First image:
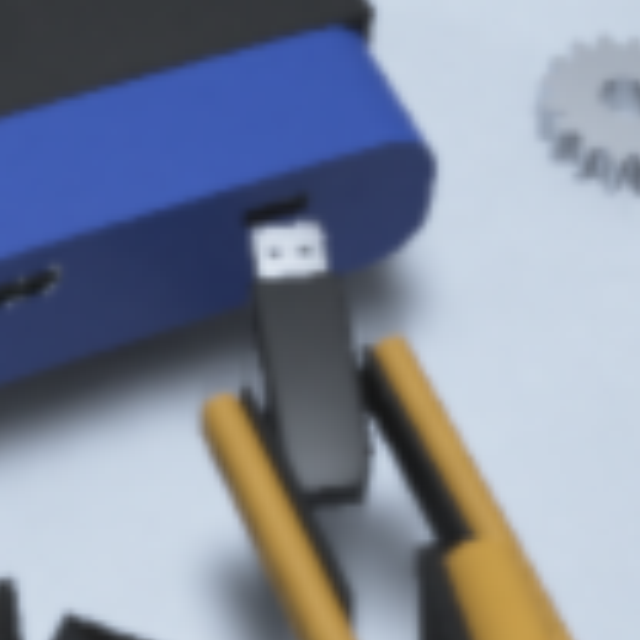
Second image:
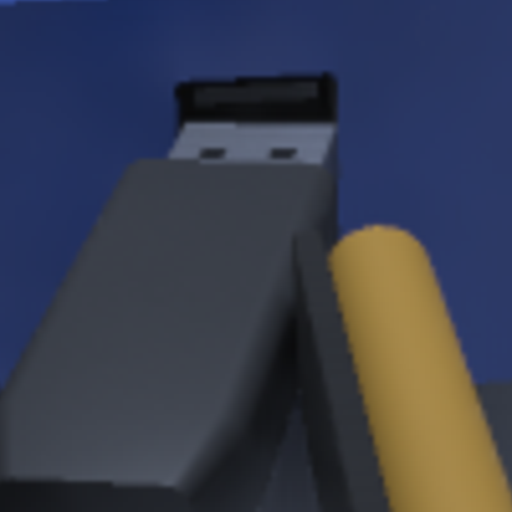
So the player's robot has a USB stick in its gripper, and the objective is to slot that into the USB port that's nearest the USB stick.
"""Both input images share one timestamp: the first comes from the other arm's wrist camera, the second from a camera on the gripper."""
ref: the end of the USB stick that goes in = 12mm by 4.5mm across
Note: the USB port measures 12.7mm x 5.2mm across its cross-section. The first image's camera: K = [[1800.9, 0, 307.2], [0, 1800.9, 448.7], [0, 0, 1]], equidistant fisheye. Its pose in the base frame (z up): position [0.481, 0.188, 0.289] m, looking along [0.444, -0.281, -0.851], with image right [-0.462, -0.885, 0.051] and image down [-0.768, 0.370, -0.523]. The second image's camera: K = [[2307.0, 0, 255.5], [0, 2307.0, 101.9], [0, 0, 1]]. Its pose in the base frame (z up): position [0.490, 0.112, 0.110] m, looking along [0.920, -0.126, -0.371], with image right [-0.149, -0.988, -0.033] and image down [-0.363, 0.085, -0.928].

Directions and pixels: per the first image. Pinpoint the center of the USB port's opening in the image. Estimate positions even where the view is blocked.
[276, 210]
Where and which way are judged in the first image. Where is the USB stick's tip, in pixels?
[284, 233]
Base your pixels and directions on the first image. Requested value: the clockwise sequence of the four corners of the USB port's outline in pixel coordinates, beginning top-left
[242, 211], [309, 191], [308, 209], [242, 229]
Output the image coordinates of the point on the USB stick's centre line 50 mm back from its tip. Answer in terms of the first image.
[328, 479]
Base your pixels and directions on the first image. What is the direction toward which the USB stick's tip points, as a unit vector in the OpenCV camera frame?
[-0.15, -0.86, 0.49]
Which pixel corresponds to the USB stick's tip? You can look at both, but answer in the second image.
[262, 150]
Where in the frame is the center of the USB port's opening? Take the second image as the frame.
[256, 107]
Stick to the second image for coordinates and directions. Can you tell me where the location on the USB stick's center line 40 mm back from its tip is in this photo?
[145, 415]
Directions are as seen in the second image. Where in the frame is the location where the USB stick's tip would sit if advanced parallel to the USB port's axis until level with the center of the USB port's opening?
[258, 130]
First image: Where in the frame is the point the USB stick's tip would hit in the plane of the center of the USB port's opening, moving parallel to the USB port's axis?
[275, 217]
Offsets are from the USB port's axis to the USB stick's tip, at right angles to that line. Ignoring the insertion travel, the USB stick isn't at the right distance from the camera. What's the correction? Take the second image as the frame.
Bring it closer to the camera.
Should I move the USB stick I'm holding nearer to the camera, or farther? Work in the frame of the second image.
I should move it nearer.
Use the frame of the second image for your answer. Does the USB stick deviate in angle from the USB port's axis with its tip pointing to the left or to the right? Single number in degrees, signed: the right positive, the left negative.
14.8
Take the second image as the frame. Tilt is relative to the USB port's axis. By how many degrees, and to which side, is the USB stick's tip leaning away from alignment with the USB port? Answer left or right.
14.8 degrees, right
